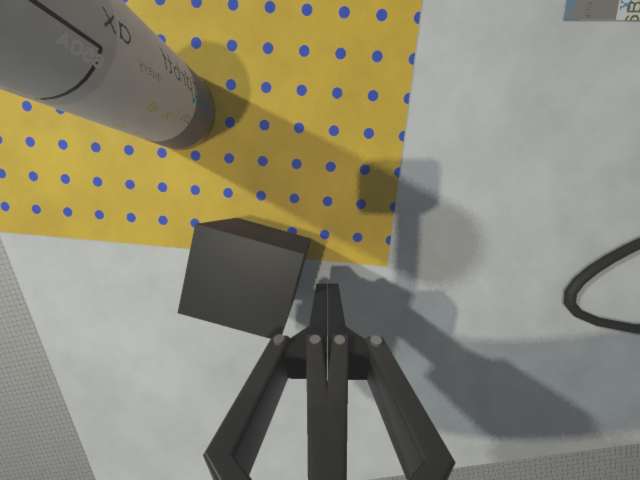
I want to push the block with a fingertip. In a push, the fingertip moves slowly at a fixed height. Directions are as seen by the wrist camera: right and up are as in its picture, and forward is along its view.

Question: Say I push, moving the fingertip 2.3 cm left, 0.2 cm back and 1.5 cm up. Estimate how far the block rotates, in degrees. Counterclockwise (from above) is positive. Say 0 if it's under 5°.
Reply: 13

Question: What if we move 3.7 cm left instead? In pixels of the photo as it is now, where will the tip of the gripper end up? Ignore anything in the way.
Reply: [265, 295]
